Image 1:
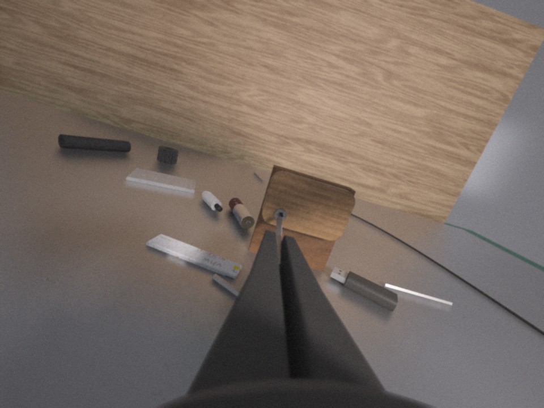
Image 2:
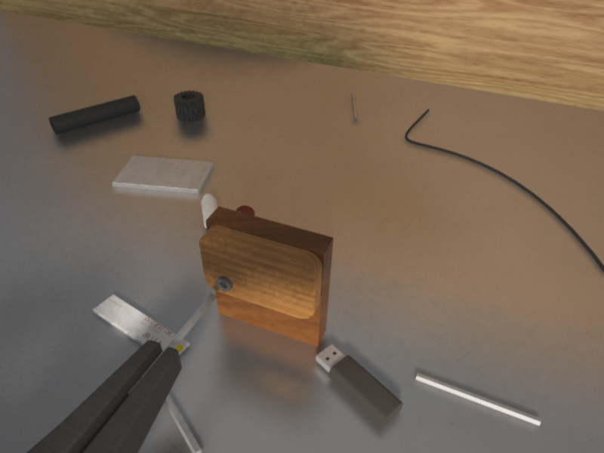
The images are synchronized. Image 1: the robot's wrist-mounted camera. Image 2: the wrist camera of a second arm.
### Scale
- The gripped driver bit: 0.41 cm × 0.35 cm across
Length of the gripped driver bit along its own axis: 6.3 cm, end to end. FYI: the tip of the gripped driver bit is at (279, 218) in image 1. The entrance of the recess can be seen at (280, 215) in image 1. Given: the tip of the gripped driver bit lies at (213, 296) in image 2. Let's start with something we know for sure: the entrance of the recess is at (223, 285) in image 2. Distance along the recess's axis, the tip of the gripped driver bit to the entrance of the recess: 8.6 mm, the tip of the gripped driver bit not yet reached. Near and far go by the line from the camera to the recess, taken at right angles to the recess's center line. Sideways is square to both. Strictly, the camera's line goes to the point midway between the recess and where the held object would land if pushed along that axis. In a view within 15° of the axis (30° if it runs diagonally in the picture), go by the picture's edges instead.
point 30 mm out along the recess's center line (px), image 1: (282, 231)
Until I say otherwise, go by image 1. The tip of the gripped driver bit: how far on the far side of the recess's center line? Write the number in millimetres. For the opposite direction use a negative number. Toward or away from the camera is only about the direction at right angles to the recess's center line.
-0.5
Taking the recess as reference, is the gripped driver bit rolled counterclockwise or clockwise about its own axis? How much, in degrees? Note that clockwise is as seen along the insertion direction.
Unclear from this view: somewhere between 32° clockwise and 6° counterclockwise. A closer look or another angle would help.
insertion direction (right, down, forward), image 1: [0.00, -0.29, 0.96]
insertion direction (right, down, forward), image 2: [0.38, -0.58, 0.72]
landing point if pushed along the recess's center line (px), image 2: (221, 284)
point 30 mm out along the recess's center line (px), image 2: (192, 327)
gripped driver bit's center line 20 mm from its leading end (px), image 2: (190, 323)
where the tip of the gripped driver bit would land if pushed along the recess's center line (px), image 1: (279, 214)
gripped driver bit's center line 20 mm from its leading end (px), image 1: (278, 229)
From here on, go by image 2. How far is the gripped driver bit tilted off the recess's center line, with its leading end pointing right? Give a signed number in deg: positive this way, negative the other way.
3
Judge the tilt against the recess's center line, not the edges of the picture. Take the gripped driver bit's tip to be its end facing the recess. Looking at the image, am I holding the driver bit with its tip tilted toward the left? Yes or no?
No
